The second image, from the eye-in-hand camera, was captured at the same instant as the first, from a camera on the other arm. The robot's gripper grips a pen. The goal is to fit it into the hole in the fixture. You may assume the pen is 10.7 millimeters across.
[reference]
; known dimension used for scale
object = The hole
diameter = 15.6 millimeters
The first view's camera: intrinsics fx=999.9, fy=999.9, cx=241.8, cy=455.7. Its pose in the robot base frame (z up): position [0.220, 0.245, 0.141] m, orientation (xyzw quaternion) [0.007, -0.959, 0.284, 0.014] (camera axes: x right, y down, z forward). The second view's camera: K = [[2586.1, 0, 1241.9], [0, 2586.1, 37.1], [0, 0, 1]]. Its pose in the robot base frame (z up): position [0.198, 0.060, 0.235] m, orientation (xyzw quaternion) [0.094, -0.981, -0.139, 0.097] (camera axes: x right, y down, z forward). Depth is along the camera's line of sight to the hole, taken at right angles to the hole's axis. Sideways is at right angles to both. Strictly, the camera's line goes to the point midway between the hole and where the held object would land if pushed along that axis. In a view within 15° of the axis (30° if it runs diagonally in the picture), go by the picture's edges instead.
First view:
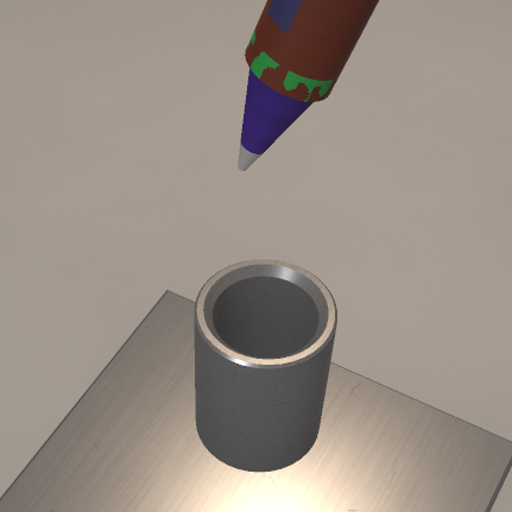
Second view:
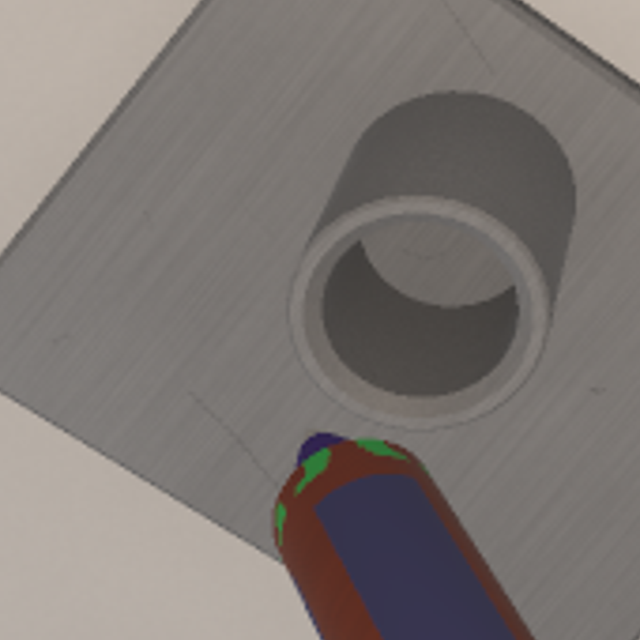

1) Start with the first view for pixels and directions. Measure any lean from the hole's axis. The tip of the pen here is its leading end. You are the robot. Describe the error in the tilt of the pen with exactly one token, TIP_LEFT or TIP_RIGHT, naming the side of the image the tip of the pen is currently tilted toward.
TIP_LEFT
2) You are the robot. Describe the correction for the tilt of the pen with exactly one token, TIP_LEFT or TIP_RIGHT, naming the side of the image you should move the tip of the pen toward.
TIP_RIGHT
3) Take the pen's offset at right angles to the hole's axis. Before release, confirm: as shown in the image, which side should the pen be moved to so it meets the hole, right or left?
Right
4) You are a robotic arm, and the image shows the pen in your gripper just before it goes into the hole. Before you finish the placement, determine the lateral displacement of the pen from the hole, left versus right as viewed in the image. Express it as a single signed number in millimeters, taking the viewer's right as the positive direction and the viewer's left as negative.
-4.3 mm
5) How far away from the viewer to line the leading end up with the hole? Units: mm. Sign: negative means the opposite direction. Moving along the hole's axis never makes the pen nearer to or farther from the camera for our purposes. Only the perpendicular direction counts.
-0.7
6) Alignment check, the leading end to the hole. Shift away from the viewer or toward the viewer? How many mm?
0.7 mm toward
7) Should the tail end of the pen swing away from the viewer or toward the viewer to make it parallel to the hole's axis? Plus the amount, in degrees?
6° toward
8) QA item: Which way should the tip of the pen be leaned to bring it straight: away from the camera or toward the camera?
The tip should be leaned 6° away from the camera.
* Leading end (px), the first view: (241, 168)
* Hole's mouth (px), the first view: (266, 310)
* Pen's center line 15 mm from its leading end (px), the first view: (291, 63)
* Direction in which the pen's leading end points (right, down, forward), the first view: [-0.38, 0.57, 0.73]
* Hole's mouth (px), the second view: (418, 316)
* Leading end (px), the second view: (311, 435)
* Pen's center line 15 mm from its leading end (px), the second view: (358, 518)
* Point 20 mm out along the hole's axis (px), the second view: (382, 422)
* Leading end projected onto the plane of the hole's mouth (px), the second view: (366, 299)
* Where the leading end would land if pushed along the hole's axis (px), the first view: (236, 304)
